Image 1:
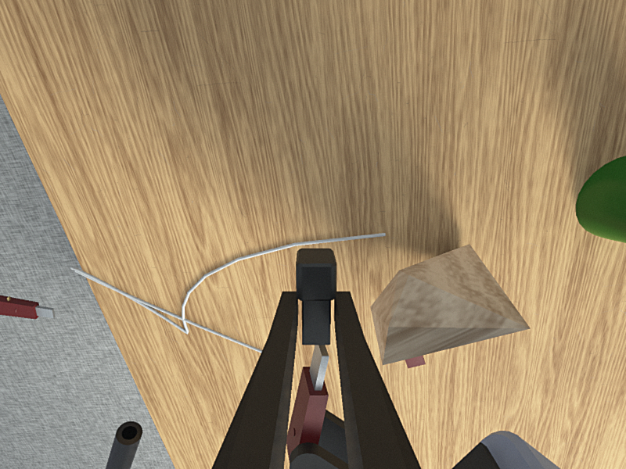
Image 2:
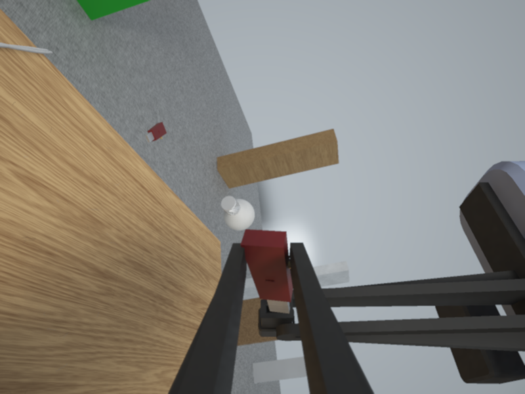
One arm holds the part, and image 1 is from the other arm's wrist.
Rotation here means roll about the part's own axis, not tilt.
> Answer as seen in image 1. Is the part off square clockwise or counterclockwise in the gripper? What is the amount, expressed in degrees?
Counterclockwise, 12 degrees
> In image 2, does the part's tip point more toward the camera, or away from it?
Away
